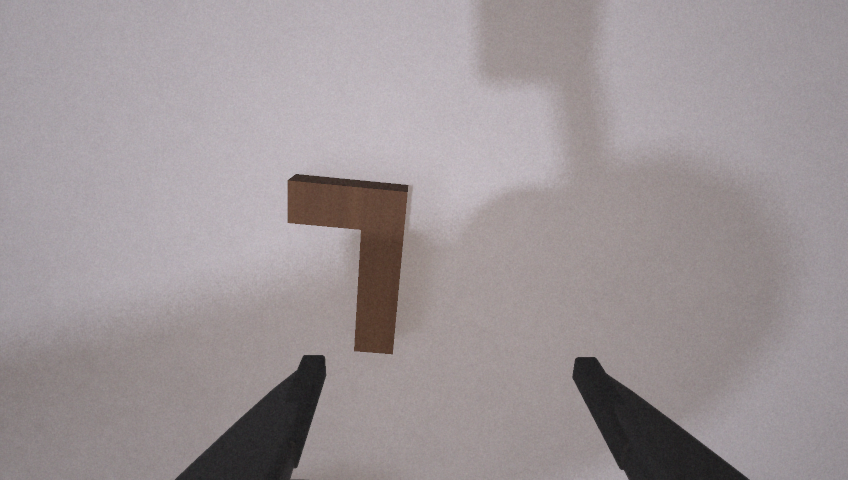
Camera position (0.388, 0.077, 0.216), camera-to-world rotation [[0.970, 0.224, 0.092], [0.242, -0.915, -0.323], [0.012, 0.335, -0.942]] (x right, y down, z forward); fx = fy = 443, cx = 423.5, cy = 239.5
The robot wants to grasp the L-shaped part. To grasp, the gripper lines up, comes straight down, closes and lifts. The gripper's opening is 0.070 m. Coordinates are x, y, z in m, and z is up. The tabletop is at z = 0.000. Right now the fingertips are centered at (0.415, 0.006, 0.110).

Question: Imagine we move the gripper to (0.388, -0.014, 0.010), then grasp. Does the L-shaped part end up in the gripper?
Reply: Yes

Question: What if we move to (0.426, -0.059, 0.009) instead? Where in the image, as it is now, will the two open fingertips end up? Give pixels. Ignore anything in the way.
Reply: (363, 355) and (490, 356)
